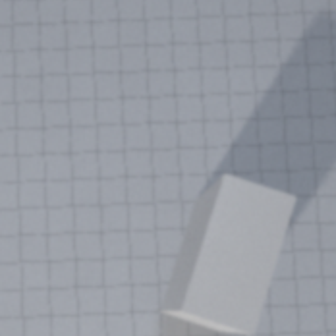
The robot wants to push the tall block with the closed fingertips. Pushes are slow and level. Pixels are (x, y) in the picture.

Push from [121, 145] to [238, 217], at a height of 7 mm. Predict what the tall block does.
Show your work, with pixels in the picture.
In the picture, it goes mostly right.
The center of mass is at [221, 259]. Projected to the push's height, it's at [209, 263].
The push's line passes above the center of mass.
Pushing right, above the center of mass, turns it clockwise.
Answer: It slides, and turns clockwise by about 40° (seen from above).
